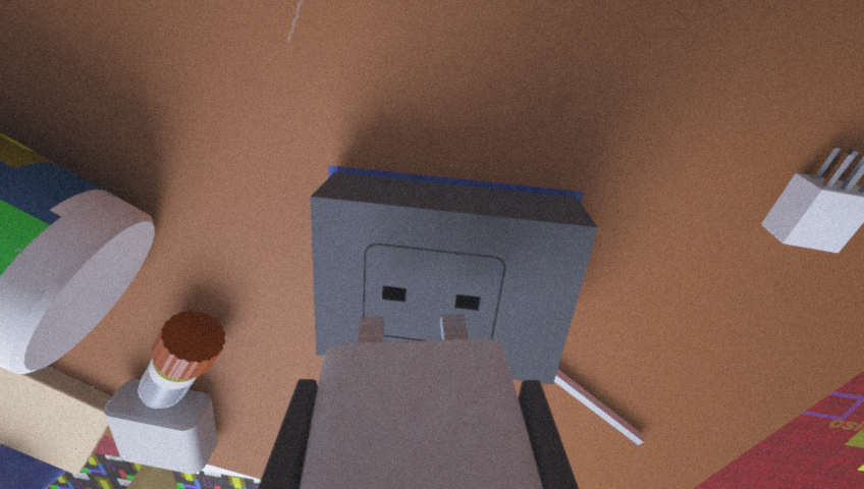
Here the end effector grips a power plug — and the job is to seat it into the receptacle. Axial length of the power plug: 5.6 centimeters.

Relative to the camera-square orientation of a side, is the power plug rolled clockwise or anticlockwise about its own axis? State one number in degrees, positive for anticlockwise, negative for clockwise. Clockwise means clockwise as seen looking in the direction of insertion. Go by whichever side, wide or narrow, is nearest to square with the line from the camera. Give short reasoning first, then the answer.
Across its leading end, its midline runs from [361, 321] to [463, 317]
Square to the camera, that would run from [361, 322] to [463, 316]
So it's rolled about 2° clockwise
=> -2
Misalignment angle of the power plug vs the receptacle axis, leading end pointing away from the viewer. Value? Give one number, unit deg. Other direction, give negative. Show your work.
If it were straight, the power plug would be seen about 36° from end-on
It's seen about 45° from end-on
Its tail end leans 45 - 36 = 9° away from the viewer, so its leading end points toward the viewer
=> -9
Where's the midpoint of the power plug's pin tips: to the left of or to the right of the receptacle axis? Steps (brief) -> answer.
Leading end at [412, 319], receptacle at [430, 298]
Gap along the axis ≈ 10.5 mm
Pushed straight in, it lands at [416, 298]
Its miss has a component of 14.3 px to the left
Scale that way ≈ 3.35 px/mm
Offset = 14.3 / 3.35 = 4.3 mm
=> Left
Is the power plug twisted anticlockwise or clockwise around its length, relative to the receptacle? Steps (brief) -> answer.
Across its leading end, its midline runs from [361, 321] to [463, 317]
Matched to the receptacle, that would run from [360, 318] to [462, 320]
So it's rolled about 4° anticlockwise
=> Anticlockwise
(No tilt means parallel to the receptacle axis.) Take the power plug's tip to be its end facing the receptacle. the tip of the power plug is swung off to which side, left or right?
left
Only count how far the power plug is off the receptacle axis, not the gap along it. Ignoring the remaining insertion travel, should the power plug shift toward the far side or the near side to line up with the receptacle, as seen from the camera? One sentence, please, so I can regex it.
It should shift toward the near side.
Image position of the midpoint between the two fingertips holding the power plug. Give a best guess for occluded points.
[419, 404]
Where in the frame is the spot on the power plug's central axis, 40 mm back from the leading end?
[419, 462]
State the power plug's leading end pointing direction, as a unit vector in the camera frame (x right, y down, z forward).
[-0.05, -0.56, 0.83]
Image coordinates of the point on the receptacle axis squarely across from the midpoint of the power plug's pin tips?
[428, 319]
